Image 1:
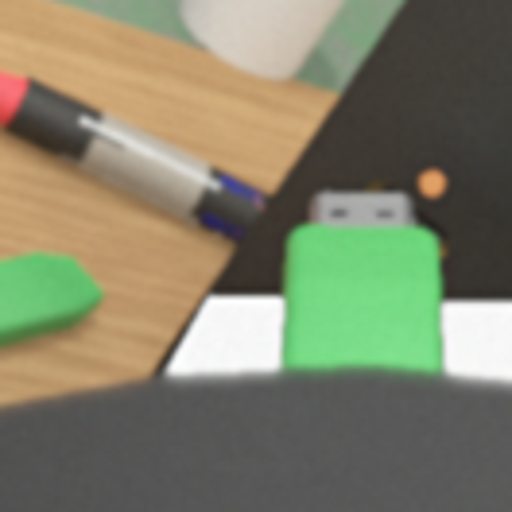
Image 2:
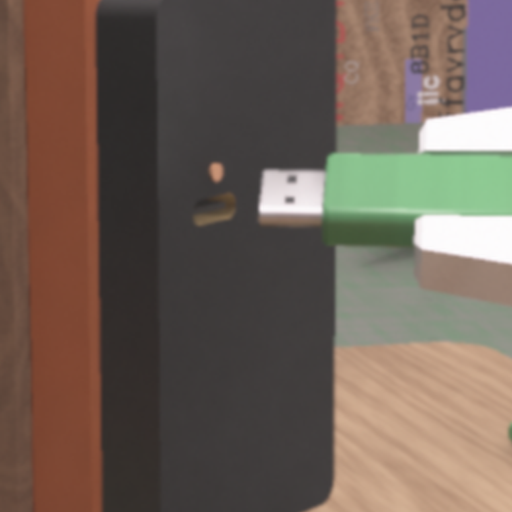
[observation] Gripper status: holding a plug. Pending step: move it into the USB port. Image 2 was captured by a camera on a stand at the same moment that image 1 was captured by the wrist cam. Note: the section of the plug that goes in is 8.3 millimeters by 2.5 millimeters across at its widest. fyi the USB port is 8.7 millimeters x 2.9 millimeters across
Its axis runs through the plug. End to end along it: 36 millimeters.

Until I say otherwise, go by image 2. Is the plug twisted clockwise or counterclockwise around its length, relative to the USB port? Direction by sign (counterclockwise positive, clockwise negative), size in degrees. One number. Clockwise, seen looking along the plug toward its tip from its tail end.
30
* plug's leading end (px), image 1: [361, 204]
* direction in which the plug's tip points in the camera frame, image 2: [-0.96, -0.03, 0.29]
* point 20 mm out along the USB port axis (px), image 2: [372, 222]
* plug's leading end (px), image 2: [260, 197]
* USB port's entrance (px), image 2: [214, 209]
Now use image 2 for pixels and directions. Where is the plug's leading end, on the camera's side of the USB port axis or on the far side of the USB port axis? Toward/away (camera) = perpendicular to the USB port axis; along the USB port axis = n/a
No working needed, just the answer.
camera's side
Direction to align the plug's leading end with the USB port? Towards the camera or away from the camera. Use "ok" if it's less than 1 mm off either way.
away
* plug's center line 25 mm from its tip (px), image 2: [498, 202]
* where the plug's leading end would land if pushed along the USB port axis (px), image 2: [202, 193]
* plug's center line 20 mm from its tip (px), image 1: [361, 352]
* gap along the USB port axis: 7.6 mm
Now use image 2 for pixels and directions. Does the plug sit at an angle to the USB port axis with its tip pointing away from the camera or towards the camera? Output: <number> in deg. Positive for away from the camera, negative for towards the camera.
-28
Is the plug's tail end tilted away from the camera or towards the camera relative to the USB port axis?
away
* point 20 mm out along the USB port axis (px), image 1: [306, 286]
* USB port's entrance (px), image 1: [406, 219]
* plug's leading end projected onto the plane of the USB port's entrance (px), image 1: [397, 182]
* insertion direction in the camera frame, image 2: [-0.70, -0.10, 0.70]
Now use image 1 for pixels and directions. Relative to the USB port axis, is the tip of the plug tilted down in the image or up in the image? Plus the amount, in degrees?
up, 16°
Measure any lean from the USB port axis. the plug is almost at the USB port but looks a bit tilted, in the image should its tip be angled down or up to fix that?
its tip should be angled down.
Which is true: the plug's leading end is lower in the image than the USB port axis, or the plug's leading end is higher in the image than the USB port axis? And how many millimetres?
higher, 3.1 mm
